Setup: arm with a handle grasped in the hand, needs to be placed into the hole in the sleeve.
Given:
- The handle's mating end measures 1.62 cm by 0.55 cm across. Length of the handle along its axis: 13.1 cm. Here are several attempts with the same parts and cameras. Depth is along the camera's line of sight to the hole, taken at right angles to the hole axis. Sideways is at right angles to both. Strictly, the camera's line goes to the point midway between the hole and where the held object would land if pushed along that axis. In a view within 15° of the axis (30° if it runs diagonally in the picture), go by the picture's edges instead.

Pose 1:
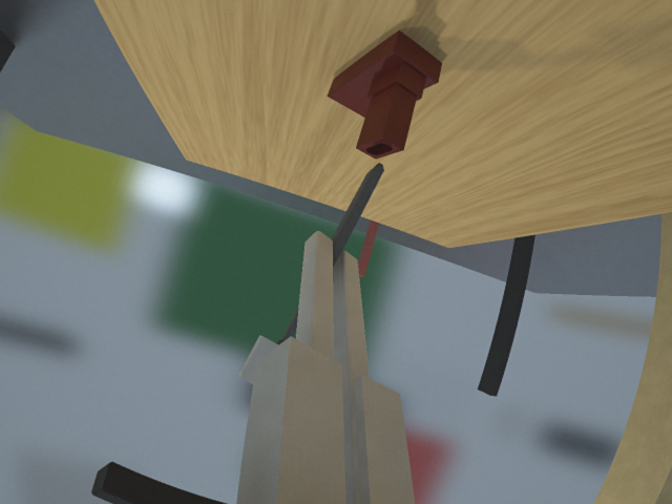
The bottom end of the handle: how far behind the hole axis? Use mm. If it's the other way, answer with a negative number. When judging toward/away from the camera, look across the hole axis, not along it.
5.0
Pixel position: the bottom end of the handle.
(377, 167)
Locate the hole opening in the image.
(378, 149)
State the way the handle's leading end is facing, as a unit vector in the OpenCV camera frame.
[0.44, -0.83, 0.34]

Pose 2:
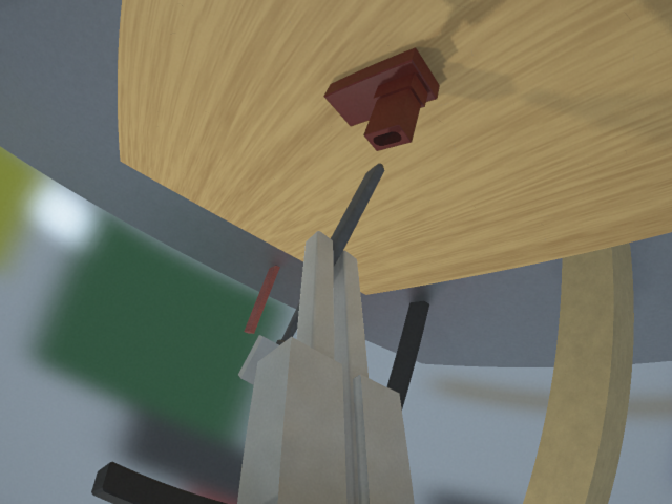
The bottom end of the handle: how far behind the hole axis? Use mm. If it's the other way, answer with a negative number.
-0.3
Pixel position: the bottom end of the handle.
(377, 167)
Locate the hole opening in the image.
(387, 139)
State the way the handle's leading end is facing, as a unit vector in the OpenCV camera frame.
[0.44, -0.83, 0.34]

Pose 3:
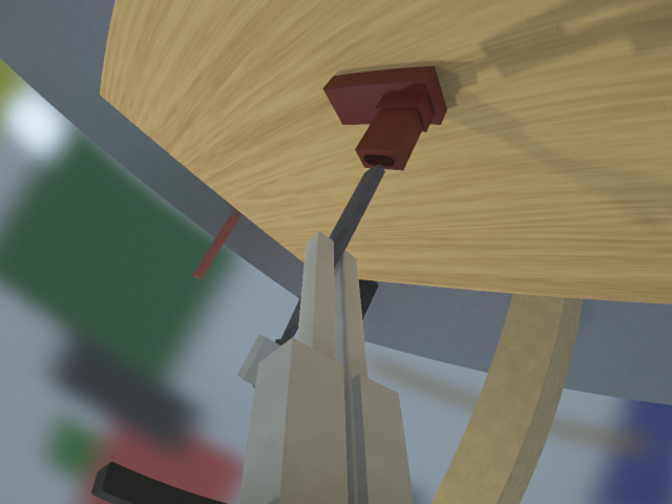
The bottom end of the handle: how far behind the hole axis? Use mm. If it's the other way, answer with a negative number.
2.9
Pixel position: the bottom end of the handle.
(377, 167)
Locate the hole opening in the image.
(378, 160)
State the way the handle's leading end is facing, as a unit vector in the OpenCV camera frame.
[0.44, -0.83, 0.35]

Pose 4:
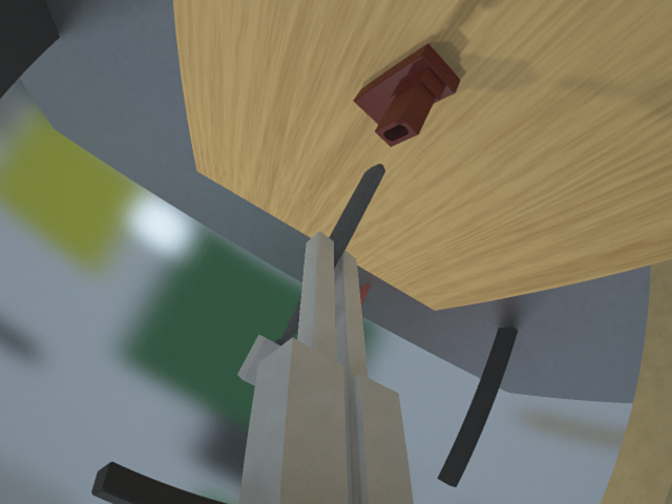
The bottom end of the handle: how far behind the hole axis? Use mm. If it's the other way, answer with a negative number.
0.0
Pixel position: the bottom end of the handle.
(377, 167)
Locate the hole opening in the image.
(395, 133)
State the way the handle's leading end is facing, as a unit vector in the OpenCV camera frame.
[0.44, -0.83, 0.34]

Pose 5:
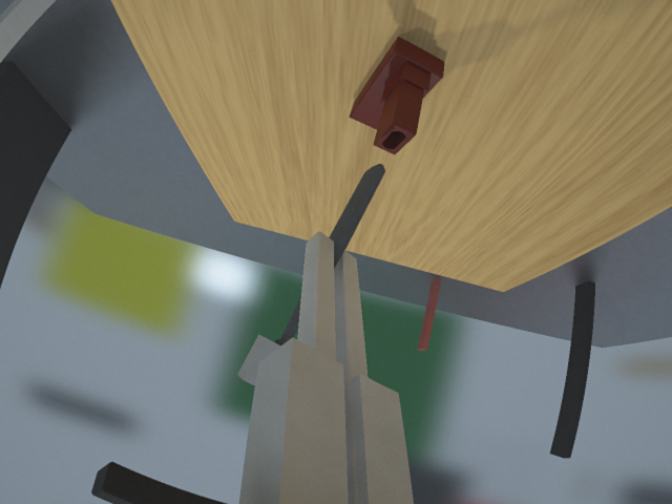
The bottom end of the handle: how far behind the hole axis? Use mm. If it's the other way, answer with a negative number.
4.3
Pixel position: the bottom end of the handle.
(377, 167)
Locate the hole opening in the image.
(393, 140)
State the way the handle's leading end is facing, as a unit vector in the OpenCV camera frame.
[0.44, -0.83, 0.34]

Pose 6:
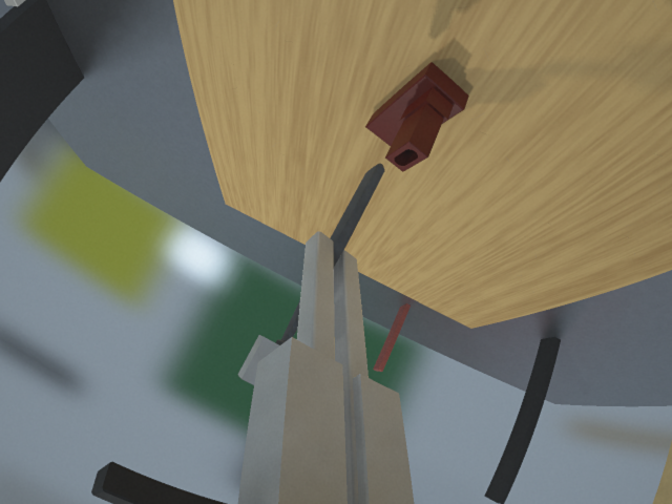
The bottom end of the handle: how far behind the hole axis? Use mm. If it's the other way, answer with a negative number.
-4.2
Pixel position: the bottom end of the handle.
(377, 167)
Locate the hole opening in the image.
(405, 157)
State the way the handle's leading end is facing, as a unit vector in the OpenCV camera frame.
[0.44, -0.83, 0.34]

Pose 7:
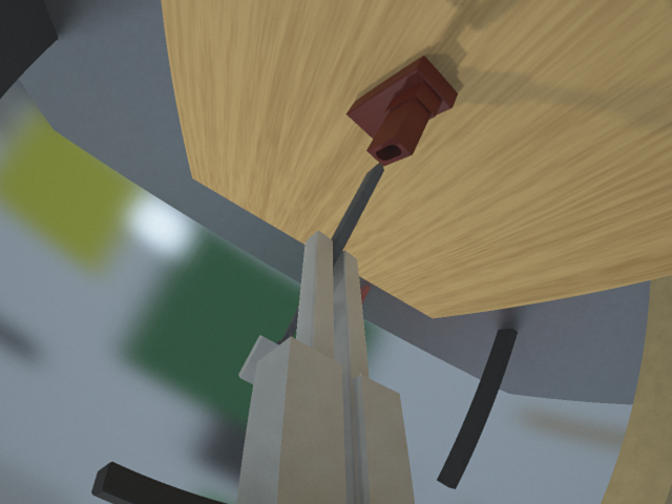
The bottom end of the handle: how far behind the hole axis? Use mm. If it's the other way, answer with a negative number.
0.7
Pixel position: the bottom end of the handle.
(377, 167)
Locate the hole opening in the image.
(388, 153)
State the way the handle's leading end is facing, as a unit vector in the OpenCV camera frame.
[0.44, -0.83, 0.34]

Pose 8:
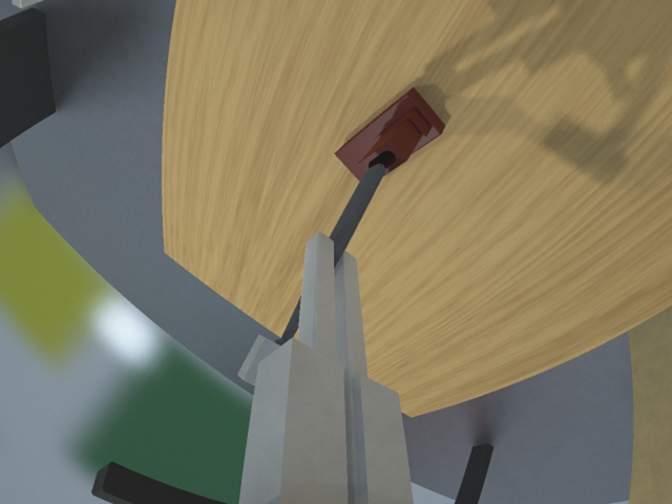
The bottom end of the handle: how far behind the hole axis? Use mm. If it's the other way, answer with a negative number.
2.5
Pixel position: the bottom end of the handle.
(377, 167)
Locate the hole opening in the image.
(381, 162)
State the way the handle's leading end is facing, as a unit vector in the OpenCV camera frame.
[0.44, -0.83, 0.34]
